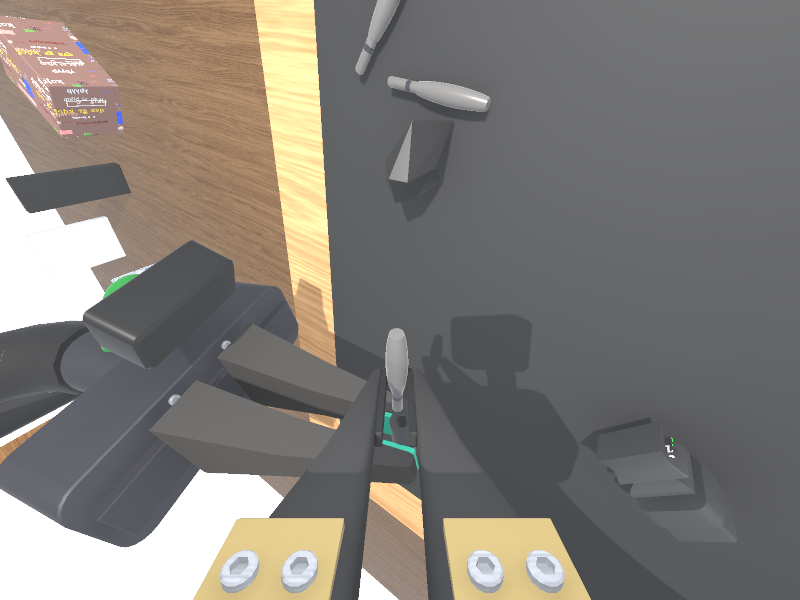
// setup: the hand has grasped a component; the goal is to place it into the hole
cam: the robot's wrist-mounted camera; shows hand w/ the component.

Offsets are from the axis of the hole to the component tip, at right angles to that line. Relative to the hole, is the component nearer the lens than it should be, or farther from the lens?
Farther

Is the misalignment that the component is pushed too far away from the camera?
Yes

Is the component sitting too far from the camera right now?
Yes

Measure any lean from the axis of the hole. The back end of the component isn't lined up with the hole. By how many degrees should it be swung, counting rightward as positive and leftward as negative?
-3.0°

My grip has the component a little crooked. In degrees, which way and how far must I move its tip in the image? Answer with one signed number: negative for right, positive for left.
-3.0°

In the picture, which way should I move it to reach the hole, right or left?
right

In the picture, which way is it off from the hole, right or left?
left

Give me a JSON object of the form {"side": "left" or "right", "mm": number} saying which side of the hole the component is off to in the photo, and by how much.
{"side": "left", "mm": 1.2}
